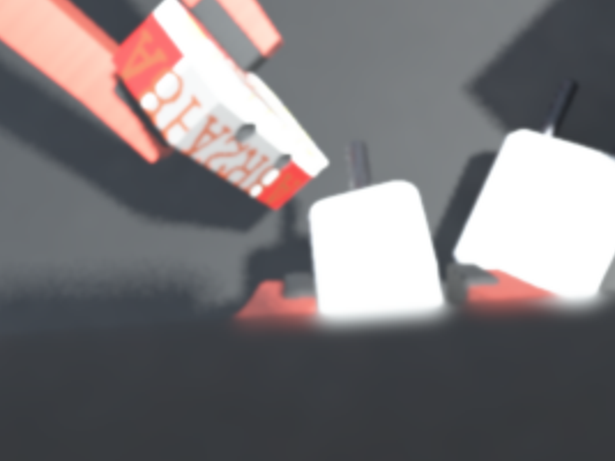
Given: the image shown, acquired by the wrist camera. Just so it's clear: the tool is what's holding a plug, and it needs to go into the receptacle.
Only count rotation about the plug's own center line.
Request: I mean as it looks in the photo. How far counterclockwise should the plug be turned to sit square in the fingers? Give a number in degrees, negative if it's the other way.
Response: -15
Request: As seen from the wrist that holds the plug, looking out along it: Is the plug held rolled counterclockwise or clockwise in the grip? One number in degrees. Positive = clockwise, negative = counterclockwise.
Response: -15
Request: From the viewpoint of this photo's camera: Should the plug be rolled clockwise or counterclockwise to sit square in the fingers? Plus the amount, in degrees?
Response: clockwise, 15°
